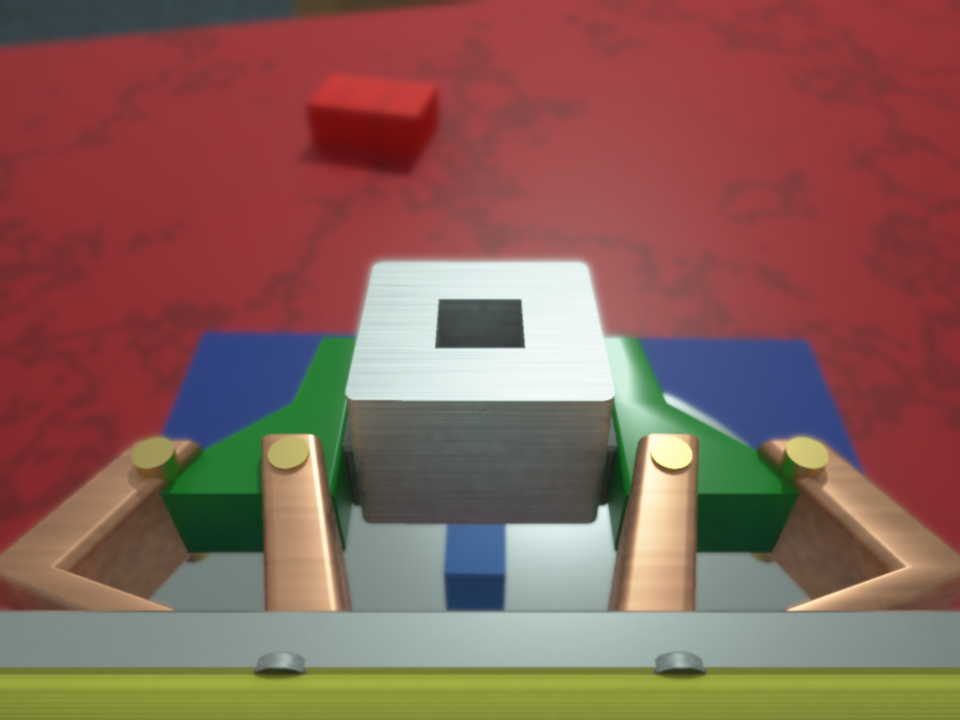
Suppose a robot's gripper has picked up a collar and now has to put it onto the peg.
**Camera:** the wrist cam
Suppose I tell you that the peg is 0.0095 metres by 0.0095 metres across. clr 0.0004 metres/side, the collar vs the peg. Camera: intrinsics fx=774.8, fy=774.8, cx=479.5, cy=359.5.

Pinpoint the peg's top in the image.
[475, 546]
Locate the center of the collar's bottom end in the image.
[479, 443]
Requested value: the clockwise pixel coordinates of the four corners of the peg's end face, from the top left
[446, 520], [505, 521], [506, 574], [443, 573]
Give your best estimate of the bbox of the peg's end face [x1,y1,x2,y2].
[443, 520, 506, 574]
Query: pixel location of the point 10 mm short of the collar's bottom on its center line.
[480, 385]
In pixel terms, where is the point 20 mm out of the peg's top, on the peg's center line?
[475, 467]
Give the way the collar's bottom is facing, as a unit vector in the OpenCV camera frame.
[0.00, 0.79, 0.61]
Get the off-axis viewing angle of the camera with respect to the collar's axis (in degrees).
46°
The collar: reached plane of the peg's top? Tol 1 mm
no
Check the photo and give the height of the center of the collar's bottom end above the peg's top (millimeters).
25 mm
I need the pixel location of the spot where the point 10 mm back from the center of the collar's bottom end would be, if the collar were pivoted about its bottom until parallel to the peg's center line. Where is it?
[479, 392]
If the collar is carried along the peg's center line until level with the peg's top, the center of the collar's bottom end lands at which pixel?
[479, 546]
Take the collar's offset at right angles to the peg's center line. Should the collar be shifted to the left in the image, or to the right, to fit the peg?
It should be shifted to the left.
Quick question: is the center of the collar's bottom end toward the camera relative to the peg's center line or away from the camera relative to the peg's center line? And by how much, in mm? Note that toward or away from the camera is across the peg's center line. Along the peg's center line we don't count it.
0 mm
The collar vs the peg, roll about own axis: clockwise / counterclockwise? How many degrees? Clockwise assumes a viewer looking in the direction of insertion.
counterclockwise, 1°
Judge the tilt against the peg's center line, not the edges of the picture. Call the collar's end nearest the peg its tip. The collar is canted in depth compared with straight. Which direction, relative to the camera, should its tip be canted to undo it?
Away from the camera
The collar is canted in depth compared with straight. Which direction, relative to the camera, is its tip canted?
Toward the camera
